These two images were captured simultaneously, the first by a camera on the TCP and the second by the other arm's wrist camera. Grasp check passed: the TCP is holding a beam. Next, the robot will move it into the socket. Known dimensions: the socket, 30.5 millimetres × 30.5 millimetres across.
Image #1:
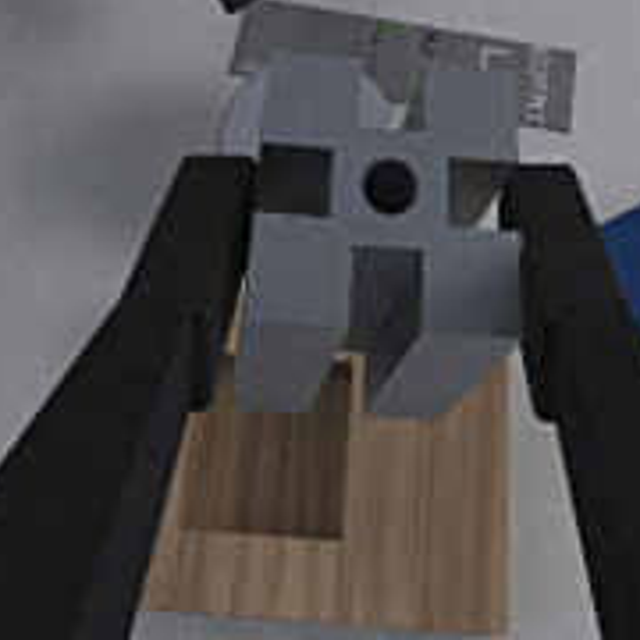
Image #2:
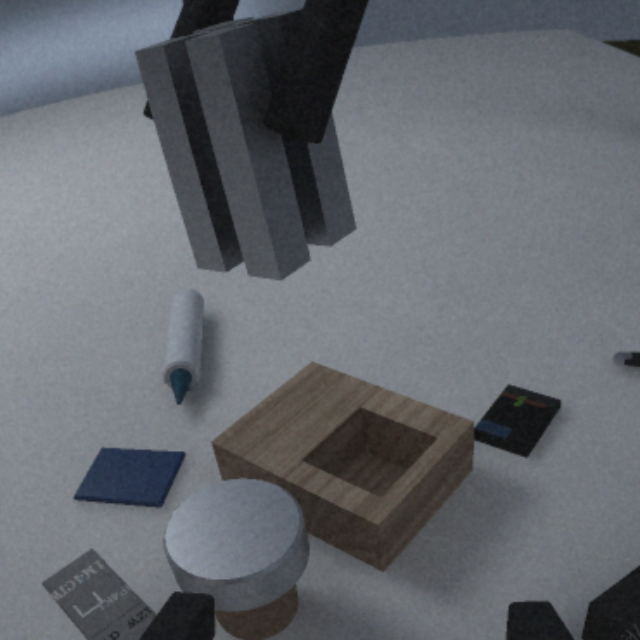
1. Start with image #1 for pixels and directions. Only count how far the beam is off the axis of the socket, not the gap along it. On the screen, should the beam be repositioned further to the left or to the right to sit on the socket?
It should be repositioned further to the left.

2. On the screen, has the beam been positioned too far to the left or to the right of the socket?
It has been positioned too far to the right.

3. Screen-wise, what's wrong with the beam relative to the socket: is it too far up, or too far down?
It's too far up on the screen.

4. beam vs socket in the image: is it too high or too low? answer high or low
high

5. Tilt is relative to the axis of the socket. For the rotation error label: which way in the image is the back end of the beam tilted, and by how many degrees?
Right, 6°

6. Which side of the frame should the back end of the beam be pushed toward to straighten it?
Left

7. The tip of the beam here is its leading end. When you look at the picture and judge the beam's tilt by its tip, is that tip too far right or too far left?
The tip is too far left.
